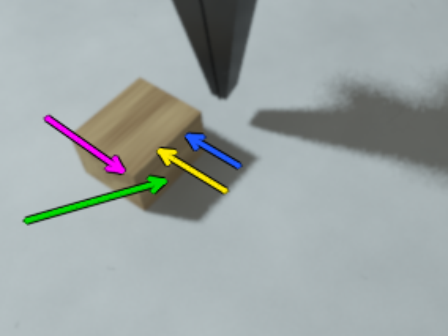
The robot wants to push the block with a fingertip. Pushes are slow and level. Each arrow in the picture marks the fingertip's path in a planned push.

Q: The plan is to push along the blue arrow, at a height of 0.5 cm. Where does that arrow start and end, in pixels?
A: From (238, 165) to (188, 136)

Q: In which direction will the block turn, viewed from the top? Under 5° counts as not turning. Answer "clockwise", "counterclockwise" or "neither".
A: counterclockwise
